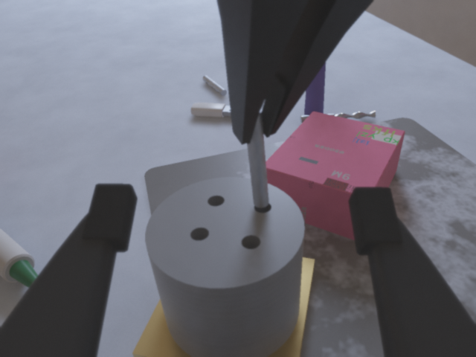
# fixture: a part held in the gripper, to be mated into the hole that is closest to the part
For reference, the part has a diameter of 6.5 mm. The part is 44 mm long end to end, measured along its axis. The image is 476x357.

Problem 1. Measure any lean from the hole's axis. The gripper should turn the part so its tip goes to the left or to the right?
So the tip goes to the left.

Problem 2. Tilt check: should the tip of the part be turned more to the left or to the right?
left

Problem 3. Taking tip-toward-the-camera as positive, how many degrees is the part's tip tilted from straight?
-2 degrees
